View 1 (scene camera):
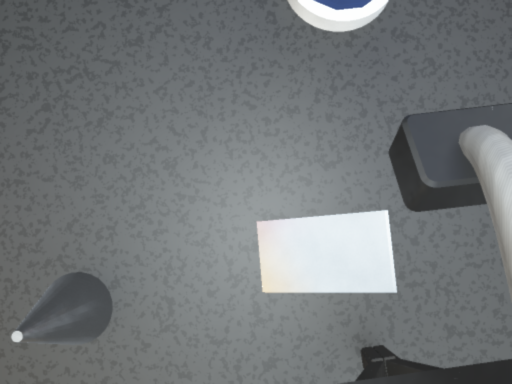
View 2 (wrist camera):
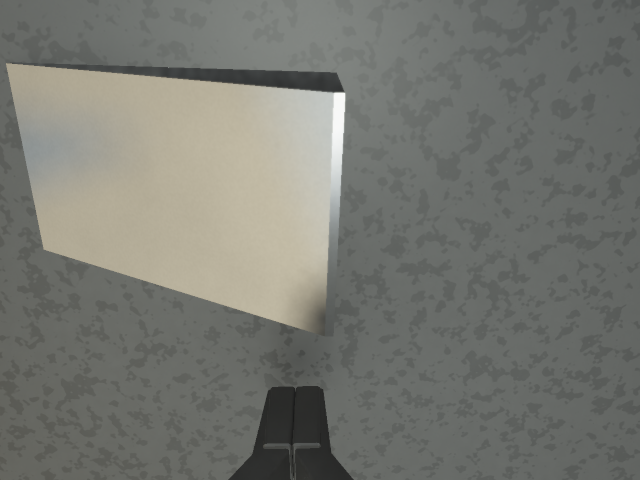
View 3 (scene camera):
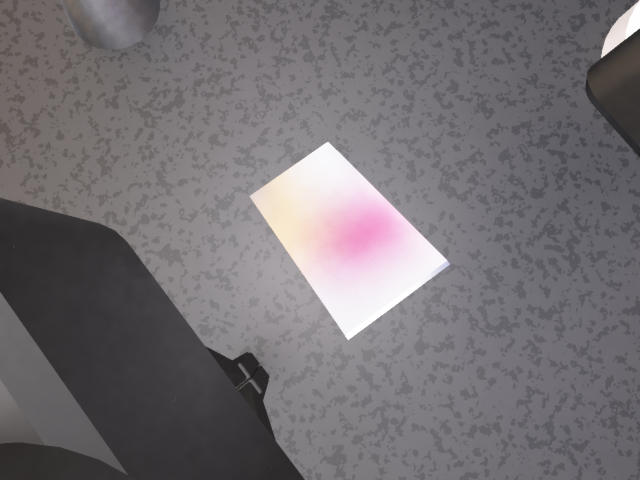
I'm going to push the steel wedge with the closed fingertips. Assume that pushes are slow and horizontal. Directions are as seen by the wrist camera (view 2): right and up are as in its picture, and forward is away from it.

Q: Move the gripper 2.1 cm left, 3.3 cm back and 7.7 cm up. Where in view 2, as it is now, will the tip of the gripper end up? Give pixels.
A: [211, 159]

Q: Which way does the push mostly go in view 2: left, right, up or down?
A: up

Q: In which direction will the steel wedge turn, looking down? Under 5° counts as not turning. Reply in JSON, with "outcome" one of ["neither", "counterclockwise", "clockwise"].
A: {"outcome": "neither"}

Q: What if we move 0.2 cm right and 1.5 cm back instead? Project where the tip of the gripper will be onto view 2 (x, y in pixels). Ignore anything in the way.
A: [300, 420]

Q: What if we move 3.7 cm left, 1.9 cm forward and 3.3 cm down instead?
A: [198, 475]

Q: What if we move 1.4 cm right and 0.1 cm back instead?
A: [338, 405]

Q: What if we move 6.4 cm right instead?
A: [488, 404]

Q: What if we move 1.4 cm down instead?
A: [296, 444]
